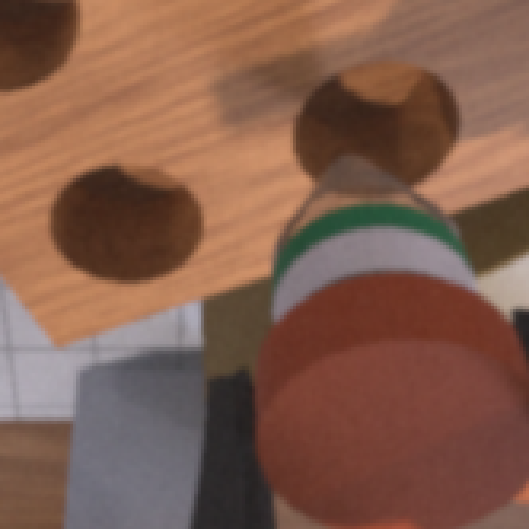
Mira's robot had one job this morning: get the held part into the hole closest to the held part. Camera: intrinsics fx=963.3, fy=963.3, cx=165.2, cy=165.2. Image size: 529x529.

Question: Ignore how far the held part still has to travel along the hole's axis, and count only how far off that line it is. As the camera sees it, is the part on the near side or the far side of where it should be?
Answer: the near side
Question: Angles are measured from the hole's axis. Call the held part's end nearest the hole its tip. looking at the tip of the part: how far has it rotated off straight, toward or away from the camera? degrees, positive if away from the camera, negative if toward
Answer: +5°
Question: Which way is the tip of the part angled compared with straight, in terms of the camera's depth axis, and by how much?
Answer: Away from the camera, 5°
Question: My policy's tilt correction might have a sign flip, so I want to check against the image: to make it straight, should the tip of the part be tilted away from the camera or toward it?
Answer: The tip should be tilted toward the camera.
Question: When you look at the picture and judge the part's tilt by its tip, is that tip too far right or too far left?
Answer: The tip is too far right.
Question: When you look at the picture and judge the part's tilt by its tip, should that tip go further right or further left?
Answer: The tip should go further left.
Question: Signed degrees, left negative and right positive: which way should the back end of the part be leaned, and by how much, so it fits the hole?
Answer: +2°
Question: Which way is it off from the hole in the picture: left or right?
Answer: Left
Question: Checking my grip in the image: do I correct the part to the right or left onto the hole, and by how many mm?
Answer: Right, 5.5 mm
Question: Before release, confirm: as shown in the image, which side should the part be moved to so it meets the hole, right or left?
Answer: Right
